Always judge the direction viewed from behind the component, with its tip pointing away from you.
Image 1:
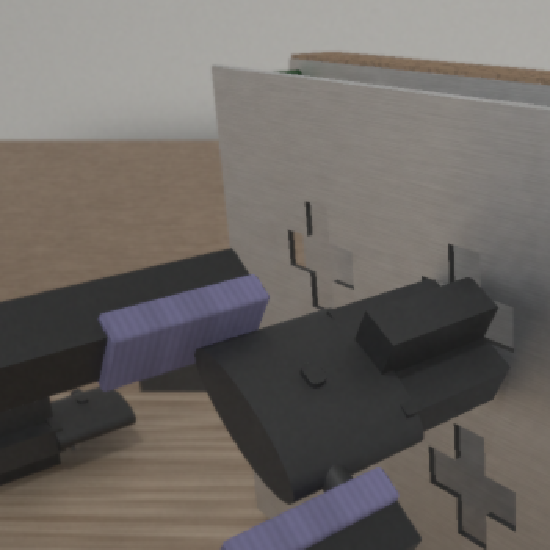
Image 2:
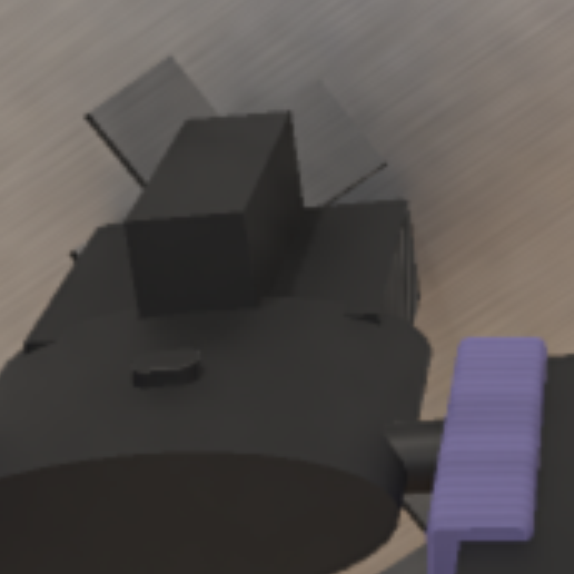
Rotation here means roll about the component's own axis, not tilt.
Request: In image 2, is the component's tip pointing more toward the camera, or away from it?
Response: Away
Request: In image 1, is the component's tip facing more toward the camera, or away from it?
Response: Away
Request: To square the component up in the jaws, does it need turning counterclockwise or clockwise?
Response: Clockwise
